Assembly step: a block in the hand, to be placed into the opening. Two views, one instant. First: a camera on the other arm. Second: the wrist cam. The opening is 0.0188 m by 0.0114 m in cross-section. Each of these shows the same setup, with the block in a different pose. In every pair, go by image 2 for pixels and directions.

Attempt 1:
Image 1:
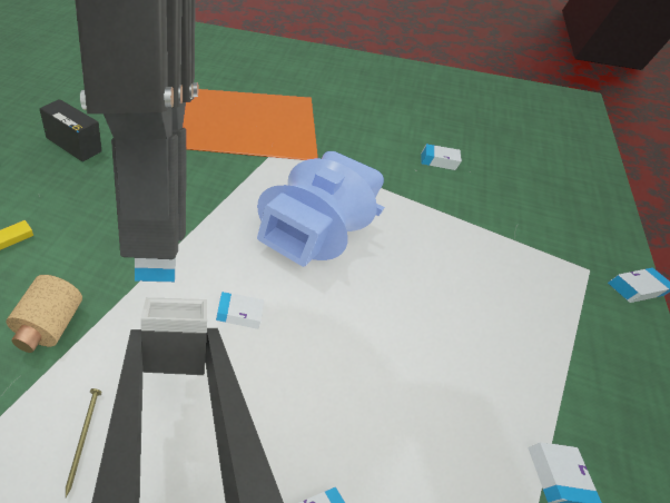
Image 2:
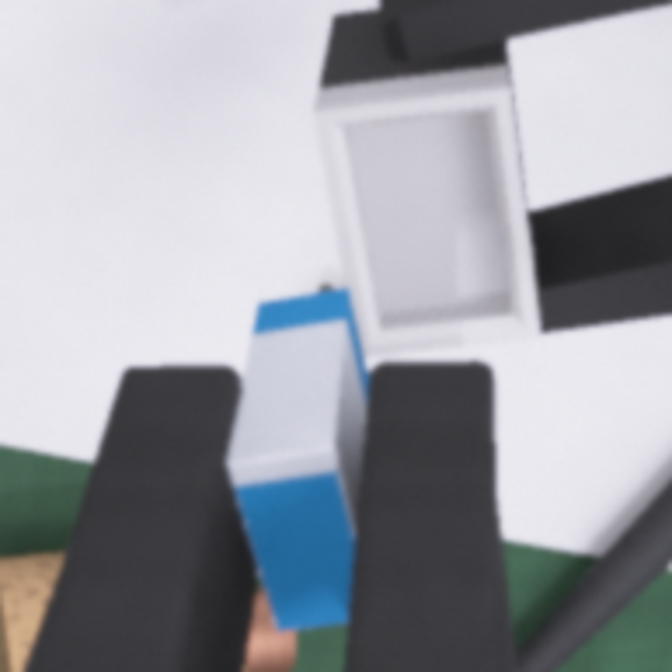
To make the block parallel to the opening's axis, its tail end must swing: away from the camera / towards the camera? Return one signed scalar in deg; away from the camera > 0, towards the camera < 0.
2
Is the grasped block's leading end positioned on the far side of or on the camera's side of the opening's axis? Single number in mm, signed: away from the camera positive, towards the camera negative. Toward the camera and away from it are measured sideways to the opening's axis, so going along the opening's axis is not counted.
9.9
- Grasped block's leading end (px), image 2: (322, 373)
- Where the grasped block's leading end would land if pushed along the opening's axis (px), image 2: (328, 326)
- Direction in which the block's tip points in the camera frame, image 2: [-0.03, -0.54, 0.84]

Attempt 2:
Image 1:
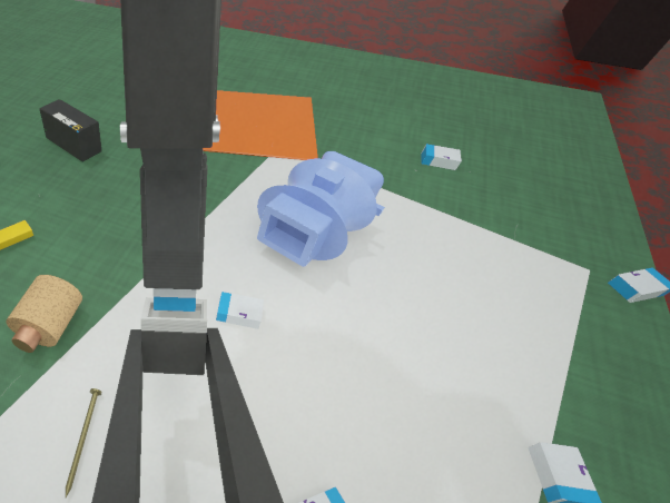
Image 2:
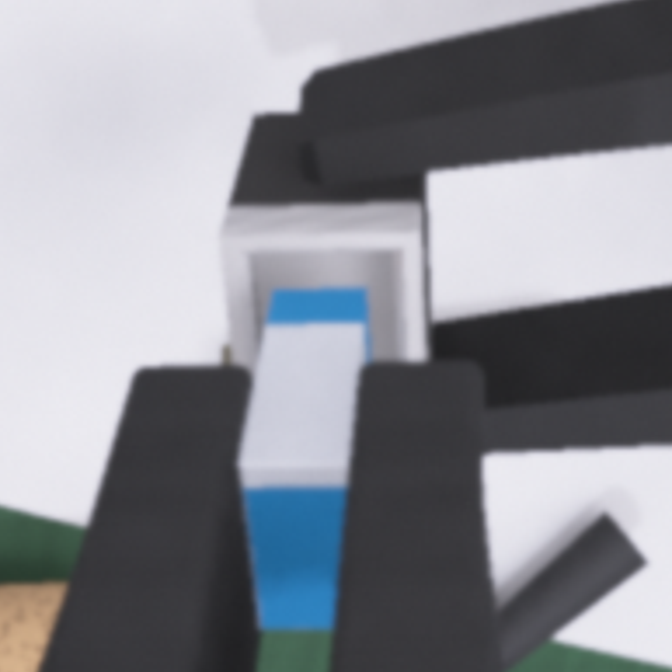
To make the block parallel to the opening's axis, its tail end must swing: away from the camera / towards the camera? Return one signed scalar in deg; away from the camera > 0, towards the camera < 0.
0
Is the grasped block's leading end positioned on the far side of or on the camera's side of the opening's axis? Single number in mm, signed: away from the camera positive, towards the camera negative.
0.0
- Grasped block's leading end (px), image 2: (326, 366)
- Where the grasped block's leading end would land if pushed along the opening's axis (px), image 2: (327, 359)
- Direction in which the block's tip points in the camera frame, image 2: [-0.01, -0.58, 0.81]

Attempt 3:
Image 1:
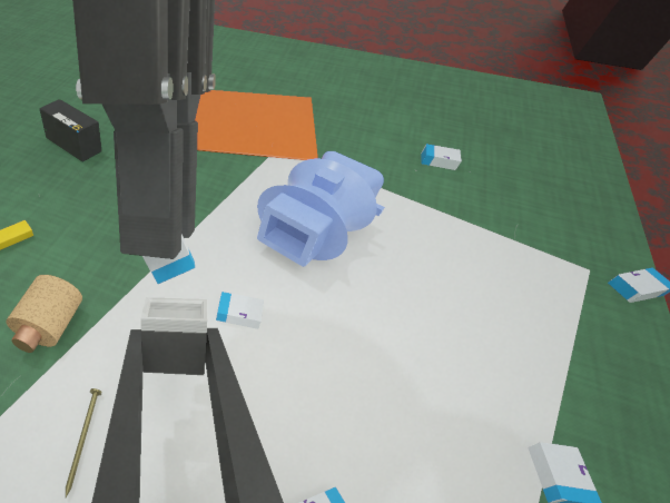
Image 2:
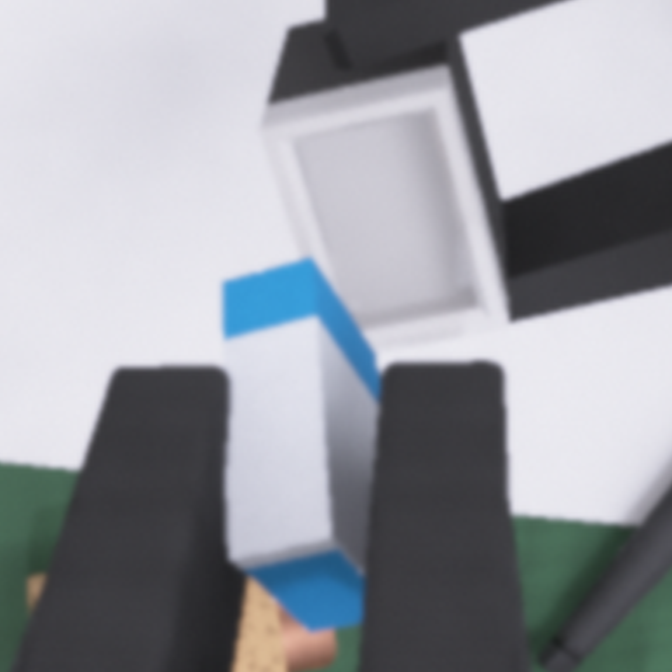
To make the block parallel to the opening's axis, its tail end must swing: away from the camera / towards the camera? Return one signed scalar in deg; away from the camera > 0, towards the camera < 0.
-24
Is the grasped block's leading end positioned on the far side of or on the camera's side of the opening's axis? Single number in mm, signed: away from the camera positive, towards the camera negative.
2.3
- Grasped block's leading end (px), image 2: (302, 317)
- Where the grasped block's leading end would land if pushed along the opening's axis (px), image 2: (313, 246)
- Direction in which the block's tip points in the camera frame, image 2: [-0.11, -0.87, 0.49]
